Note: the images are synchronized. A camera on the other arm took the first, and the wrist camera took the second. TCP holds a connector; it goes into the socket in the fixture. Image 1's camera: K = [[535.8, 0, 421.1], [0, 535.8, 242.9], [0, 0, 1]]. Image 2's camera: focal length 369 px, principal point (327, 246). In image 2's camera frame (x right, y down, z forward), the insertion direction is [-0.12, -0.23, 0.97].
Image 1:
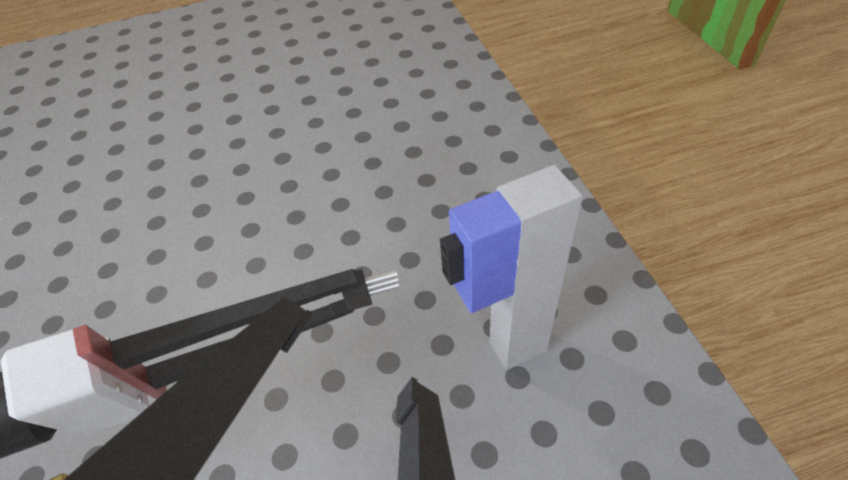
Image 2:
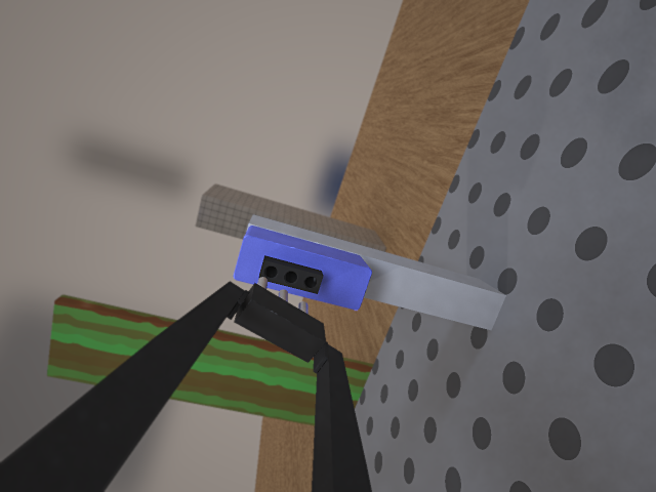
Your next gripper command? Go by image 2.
Tilt the connector's tail end 2° to the right and 8° nearer to the camera, pivoting on its leading end. Turn it 19° anticlockwise, as seen from its tail end. Move the connector 4.6 mm to the right and 2.5 mm further from the camera. Then slide it straight in.
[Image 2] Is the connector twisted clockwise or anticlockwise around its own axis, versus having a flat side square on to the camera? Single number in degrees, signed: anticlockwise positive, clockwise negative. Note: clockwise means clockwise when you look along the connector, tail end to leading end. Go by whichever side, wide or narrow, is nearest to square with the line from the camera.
-32
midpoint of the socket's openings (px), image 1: (445, 263)
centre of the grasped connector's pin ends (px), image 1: (397, 279)
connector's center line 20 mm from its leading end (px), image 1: (365, 287)
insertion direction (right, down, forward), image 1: [0.91, -0.37, 0.20]
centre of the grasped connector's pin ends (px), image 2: (283, 293)
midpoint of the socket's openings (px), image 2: (291, 277)
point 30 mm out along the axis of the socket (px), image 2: (292, 296)
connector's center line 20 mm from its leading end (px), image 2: (282, 315)
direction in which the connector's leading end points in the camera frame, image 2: [-0.08, -0.37, 0.92]
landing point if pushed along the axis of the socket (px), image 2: (283, 273)
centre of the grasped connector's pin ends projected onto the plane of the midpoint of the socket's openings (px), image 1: (445, 259)
